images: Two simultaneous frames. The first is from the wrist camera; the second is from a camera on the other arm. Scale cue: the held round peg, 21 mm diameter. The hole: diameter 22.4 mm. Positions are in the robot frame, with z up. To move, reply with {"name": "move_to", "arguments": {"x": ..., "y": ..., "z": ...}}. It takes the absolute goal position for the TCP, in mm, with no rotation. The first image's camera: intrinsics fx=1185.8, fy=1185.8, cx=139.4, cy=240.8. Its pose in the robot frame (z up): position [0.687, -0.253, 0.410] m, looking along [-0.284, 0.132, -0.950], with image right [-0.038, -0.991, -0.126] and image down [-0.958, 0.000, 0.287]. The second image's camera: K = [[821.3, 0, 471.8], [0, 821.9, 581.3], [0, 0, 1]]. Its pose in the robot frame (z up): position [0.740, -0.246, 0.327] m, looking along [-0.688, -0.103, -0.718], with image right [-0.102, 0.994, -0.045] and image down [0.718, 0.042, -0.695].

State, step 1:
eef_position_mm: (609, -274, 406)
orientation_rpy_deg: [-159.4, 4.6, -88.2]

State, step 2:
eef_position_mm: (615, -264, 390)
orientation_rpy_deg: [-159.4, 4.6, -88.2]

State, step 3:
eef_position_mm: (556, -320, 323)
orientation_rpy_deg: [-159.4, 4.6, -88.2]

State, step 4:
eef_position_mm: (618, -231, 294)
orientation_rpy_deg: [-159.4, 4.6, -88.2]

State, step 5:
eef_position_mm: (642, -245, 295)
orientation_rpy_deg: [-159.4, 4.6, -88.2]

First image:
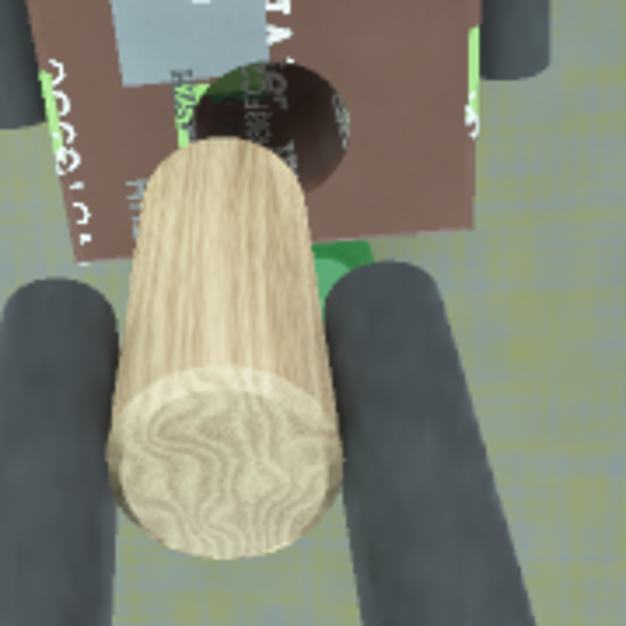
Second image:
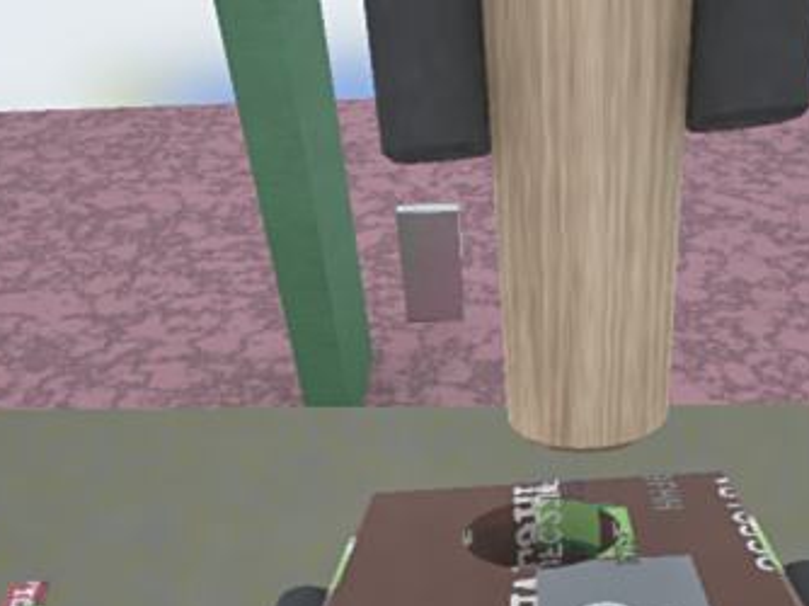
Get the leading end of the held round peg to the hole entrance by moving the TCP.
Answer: {"name": "move_to", "arguments": {"x": 649, "y": -251, "z": 281}}
